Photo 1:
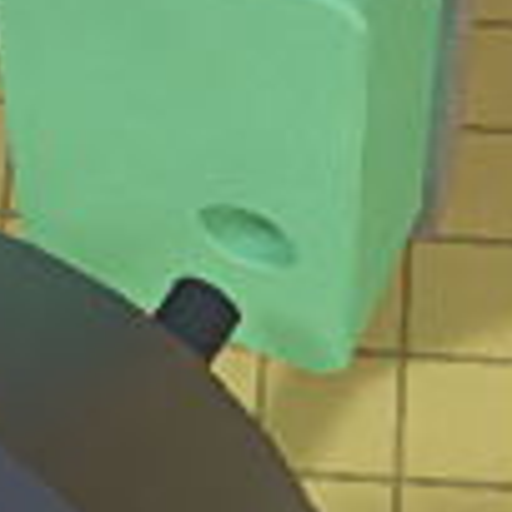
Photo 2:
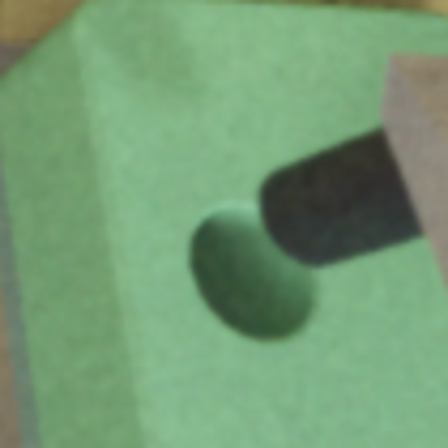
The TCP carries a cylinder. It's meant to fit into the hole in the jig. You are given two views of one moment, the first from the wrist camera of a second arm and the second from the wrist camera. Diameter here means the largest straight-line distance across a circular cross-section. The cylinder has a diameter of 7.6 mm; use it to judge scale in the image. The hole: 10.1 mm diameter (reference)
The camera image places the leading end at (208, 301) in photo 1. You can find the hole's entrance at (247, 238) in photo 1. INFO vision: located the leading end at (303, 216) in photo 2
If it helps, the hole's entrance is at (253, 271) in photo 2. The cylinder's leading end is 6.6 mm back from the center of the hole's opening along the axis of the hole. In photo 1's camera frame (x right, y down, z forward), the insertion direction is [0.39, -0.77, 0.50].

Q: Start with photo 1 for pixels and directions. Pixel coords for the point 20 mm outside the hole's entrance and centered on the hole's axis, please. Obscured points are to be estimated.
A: (164, 402)
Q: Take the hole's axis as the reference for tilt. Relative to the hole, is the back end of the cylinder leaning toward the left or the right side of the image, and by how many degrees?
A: Toward the left side, 6 degrees
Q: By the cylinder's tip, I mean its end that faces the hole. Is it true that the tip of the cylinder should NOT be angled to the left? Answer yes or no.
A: no
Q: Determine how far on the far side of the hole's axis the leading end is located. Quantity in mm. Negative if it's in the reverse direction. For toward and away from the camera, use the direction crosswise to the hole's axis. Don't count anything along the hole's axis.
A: 3.1
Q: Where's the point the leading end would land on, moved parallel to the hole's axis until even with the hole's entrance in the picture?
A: (235, 248)
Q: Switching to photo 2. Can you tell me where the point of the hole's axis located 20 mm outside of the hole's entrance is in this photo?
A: (393, 212)
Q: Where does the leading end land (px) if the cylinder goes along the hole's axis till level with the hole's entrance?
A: (261, 235)
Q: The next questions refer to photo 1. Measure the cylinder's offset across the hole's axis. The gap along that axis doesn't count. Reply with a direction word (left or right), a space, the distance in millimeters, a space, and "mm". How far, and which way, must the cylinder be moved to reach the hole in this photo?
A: right 0.6 mm
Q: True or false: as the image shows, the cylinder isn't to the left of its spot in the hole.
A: False
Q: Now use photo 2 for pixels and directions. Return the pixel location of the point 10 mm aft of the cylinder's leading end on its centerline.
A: (389, 185)
